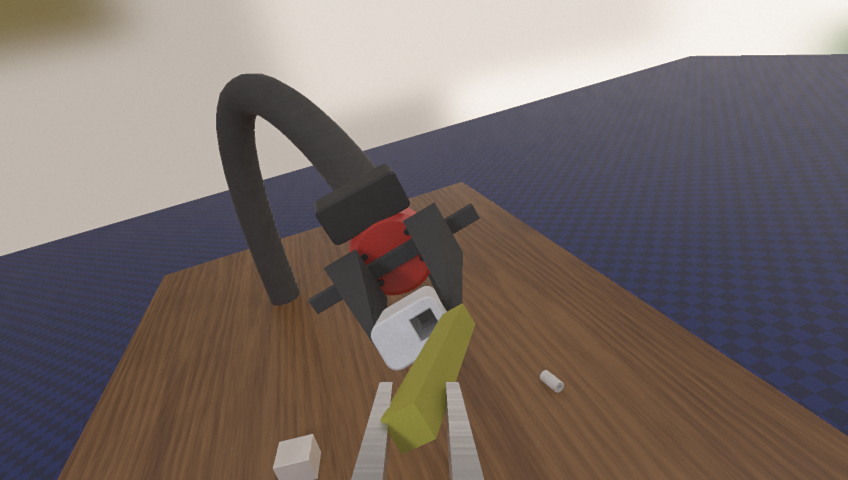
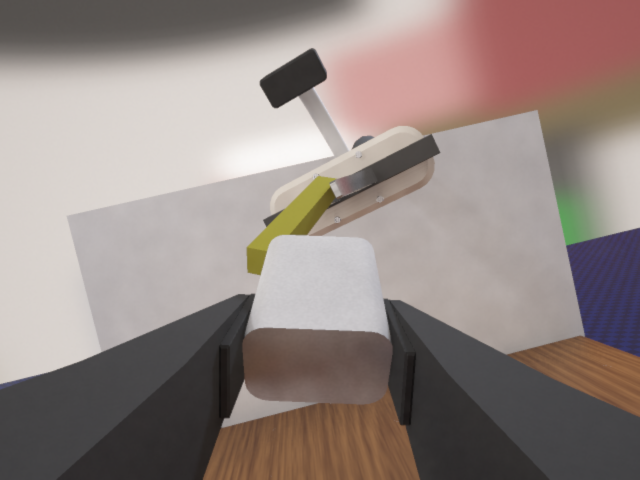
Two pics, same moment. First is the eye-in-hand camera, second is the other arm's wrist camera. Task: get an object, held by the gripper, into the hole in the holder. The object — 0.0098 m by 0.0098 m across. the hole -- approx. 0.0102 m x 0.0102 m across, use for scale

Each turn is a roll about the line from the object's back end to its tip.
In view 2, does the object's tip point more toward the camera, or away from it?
toward

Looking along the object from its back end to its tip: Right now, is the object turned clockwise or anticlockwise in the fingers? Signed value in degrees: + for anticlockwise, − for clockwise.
32

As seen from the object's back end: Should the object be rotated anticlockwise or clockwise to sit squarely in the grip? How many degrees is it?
32° clockwise
